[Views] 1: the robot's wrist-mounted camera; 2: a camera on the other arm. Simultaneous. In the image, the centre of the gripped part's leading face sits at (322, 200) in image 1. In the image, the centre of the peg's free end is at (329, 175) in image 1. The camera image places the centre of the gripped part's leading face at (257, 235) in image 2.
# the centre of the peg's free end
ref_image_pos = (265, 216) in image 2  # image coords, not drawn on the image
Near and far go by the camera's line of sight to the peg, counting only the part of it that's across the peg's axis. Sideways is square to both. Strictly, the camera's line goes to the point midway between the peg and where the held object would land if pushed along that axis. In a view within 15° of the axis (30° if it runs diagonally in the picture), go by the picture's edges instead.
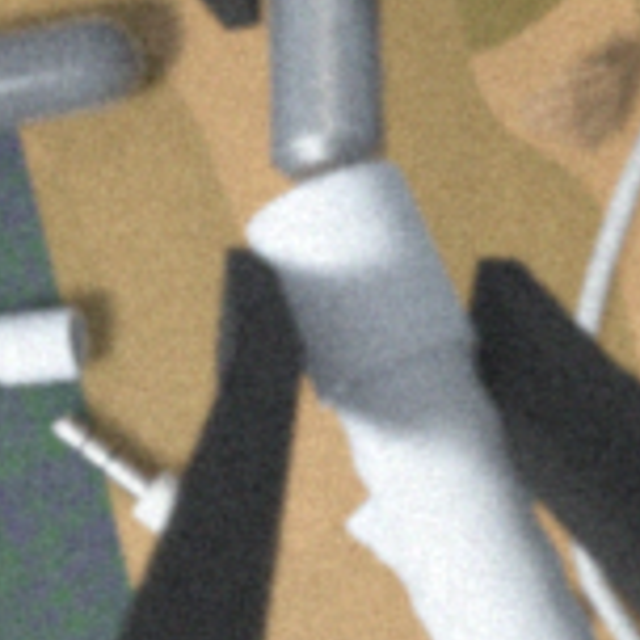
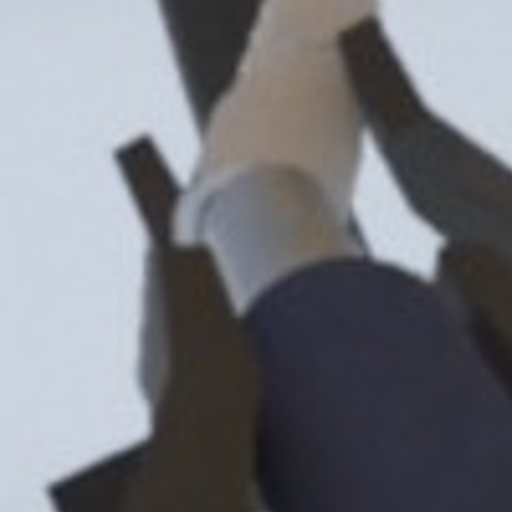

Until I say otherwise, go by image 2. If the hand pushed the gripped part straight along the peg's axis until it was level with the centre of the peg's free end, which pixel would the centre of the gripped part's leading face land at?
(265, 251)
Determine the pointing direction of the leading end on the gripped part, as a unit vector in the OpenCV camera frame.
[-0.30, 0.59, -0.75]
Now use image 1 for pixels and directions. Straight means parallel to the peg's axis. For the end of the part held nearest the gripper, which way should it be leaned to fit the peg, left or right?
left
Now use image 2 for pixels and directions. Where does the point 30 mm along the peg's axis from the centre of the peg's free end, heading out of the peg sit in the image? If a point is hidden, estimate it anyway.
(217, 121)
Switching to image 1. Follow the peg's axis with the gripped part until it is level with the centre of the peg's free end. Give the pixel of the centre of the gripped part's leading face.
(321, 161)
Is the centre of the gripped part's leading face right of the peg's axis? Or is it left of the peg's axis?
Left
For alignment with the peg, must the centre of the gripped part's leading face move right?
Yes
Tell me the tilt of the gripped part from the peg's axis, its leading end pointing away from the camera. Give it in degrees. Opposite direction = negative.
-6
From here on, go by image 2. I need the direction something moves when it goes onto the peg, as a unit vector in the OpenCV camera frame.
[0.01, 0.45, -0.89]
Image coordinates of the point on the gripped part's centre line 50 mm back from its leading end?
(320, 26)
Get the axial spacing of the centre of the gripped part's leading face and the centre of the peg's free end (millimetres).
4.5 mm
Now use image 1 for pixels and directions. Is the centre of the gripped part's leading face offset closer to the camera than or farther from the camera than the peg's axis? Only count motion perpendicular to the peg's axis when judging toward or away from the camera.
Closer
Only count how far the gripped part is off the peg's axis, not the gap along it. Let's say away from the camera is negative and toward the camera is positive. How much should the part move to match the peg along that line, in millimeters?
-3.8 mm
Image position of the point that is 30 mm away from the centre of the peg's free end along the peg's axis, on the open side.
(336, 440)
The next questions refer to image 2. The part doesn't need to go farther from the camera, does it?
No, it doesn't.
